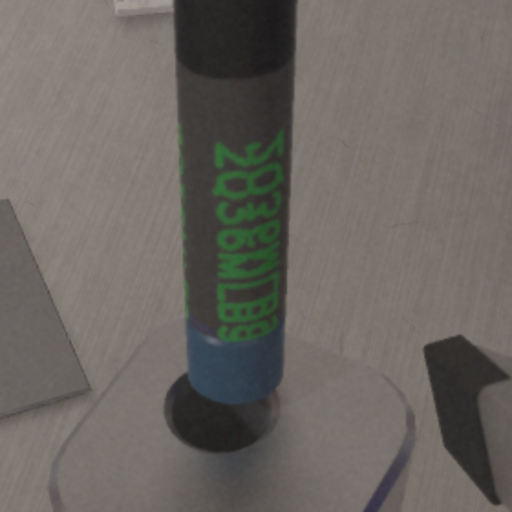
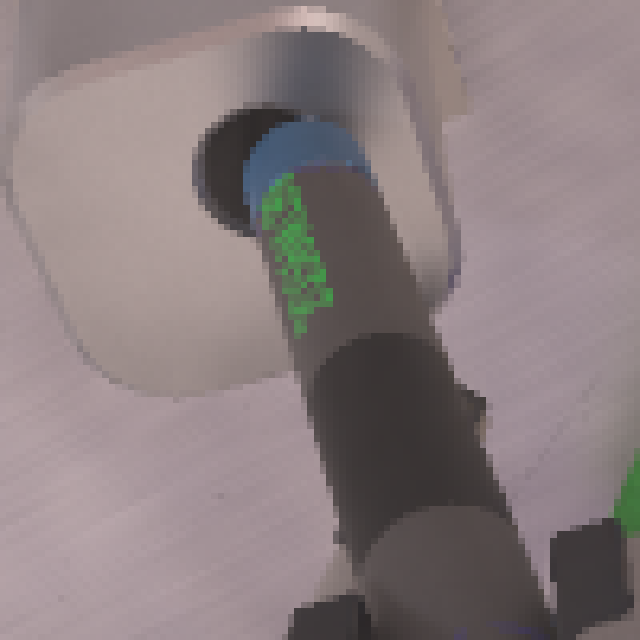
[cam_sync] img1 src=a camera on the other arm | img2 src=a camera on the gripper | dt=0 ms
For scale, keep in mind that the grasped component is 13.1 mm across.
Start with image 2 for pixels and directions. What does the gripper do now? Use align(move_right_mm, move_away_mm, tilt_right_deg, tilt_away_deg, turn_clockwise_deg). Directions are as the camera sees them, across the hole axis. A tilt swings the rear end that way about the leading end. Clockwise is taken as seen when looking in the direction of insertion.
align(-3.8, 1.0, -6, 6, 0)

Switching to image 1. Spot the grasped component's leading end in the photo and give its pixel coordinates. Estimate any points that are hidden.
[235, 375]

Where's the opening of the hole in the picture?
[221, 407]

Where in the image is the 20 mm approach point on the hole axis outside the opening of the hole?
[220, 310]

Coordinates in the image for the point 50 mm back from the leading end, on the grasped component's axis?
[235, 37]

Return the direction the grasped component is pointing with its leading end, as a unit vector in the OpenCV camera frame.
[0.08, 0.68, 0.72]

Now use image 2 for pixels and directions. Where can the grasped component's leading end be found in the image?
[305, 175]

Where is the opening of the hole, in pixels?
[268, 173]

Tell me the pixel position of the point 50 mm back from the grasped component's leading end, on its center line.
[385, 407]

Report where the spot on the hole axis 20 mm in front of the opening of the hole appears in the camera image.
[274, 274]

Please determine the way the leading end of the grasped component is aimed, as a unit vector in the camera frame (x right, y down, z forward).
[-0.21, -0.54, 0.81]

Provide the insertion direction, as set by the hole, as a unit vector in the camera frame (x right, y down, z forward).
[-0.11, -0.63, 0.77]

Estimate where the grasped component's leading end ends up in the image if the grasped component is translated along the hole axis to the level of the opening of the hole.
[304, 163]

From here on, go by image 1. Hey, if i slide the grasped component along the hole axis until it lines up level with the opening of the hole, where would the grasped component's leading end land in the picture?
[235, 387]

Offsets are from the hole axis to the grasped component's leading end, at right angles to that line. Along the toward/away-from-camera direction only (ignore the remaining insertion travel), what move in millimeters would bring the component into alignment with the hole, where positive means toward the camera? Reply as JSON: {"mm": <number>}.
{"mm": 3.4}

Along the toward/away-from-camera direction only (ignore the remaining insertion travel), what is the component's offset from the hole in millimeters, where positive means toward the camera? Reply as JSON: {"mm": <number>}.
{"mm": -3.4}

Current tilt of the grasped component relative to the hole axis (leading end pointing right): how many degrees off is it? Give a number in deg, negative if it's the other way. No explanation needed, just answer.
0
